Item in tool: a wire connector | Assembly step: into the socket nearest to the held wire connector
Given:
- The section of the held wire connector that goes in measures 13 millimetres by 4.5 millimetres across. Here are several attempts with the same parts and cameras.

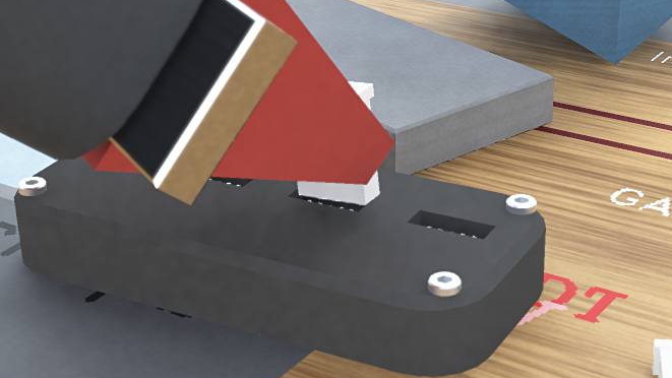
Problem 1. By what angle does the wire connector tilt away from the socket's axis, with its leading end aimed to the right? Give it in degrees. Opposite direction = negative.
4.7
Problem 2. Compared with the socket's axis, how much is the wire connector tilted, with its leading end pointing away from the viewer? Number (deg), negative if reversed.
-2.4
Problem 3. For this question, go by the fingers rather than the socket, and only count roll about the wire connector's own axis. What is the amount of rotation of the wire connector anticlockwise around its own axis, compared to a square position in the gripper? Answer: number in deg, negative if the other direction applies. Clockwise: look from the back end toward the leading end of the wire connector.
28.8
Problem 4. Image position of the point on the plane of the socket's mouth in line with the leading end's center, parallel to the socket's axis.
[339, 209]
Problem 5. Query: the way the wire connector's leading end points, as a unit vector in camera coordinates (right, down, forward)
[0.13, 0.90, 0.42]
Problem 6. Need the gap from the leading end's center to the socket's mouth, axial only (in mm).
2

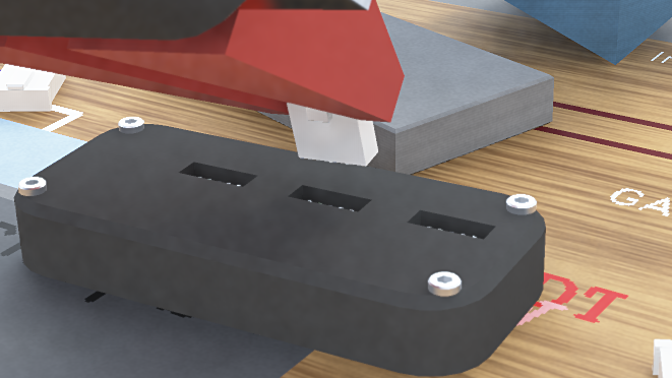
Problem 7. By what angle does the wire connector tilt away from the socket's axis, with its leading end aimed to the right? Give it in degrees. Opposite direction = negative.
8.7
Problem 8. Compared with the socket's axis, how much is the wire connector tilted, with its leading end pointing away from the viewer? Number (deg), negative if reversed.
6.3
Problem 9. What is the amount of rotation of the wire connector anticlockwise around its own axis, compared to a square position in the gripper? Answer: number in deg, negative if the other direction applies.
10.6
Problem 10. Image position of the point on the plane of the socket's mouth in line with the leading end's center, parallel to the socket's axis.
[339, 189]
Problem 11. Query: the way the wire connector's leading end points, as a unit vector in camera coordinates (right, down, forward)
[0.20, 0.82, 0.54]
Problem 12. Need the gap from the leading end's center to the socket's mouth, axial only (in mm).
6

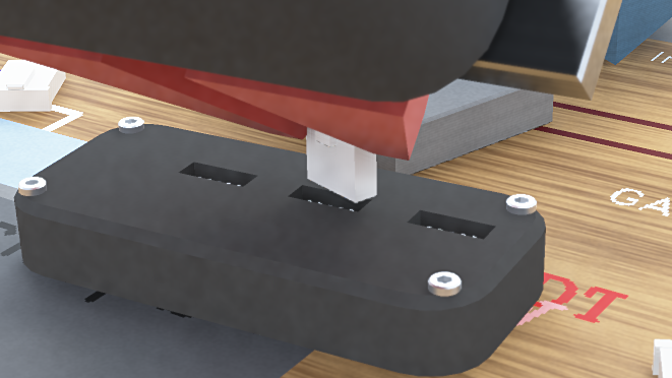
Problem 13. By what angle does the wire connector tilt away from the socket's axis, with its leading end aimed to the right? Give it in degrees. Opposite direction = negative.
-0.3
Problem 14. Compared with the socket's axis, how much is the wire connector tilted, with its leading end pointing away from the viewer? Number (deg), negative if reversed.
-1.9
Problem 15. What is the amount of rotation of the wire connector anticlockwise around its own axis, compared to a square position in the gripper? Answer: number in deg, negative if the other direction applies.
-23.6
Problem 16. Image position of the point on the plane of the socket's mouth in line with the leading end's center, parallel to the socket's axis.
[342, 201]
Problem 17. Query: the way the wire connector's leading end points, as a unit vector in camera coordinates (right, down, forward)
[0.04, 0.90, 0.43]
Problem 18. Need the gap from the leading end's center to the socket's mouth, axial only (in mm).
2
